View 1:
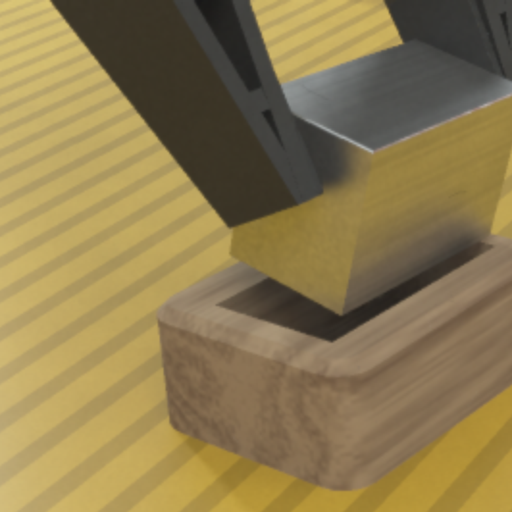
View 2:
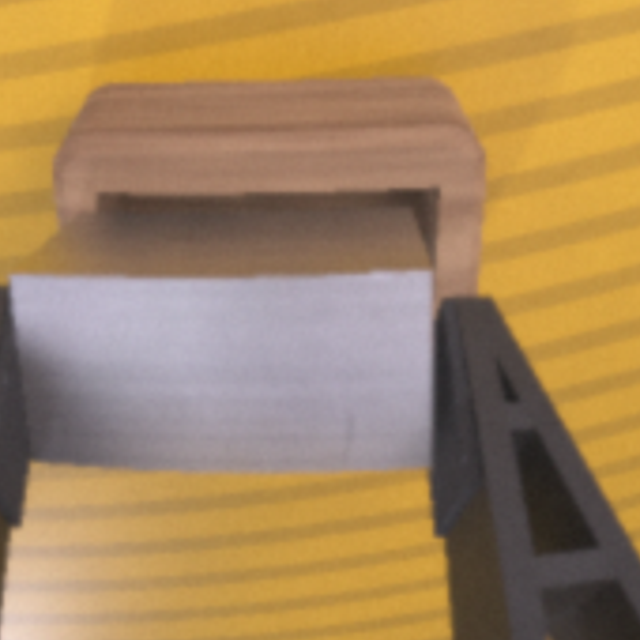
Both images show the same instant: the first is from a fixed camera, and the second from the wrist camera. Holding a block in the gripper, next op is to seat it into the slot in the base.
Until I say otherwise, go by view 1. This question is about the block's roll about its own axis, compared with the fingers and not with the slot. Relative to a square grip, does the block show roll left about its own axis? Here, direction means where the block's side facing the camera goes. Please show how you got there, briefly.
Across its leading end, its midline runs from [312, 218] to [420, 274]
Square in the fingers, that would run from [315, 217] to [417, 275]
So it's rolled about 4° right
=> No
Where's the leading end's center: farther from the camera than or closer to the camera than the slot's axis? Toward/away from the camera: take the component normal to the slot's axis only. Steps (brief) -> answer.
View 1: leading end at [365, 245], slot at [360, 274]
View 2: leading end at [246, 295], slot at [269, 272]
Let g be the gap along the axis, d the offset away from view 1's camera, and s the offset to the right in view 1
s ≈ 1.0 mm
In view 1 it looks 4.8 mm out along the axis: 0.91 g + 0.4 d = 4.8
In view 2 it looks -3.0 mm across the axis (right is positive): -0.76 d - 0.65 s = -3.0
Solving: g = 3.9 mm, d = 3.1 mm
=> Farther
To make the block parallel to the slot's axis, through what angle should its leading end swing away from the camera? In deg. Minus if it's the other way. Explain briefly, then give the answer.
If it were straight, the block would be seen about 67° from end-on
It's seen about 62° from end-on
Its back end leans 67 - 62 = 5° closer to the camera, so its leading end points farther from the camera
=> -5
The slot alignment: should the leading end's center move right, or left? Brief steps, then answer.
Leading end at [365, 245], slot at [360, 274]
Gap along the axis ≈ 3.8 mm
Pushed straight in, it lands at [366, 266]
Its miss has a component of 5.9 px right
Scale that way ≈ 5.9 px/mm
Offset = 5.9 / 5.9 = 1.0 mm
=> Left
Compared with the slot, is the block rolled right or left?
Right
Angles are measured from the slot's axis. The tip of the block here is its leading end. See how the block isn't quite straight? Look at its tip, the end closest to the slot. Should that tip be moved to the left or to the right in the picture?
Right
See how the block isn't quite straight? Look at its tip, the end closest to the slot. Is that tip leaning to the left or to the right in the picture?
Left
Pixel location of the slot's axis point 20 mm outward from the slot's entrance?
[355, 160]
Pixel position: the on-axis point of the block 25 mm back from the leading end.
[392, 108]
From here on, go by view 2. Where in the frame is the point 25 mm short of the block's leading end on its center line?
[223, 369]
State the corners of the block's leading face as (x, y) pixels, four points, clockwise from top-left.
[78, 212], [411, 205], [413, 367], [92, 369]
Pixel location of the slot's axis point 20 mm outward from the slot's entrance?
[267, 358]
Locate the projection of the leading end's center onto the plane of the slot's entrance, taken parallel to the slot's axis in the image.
[246, 280]
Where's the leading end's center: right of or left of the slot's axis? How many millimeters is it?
Left, 3.0 mm
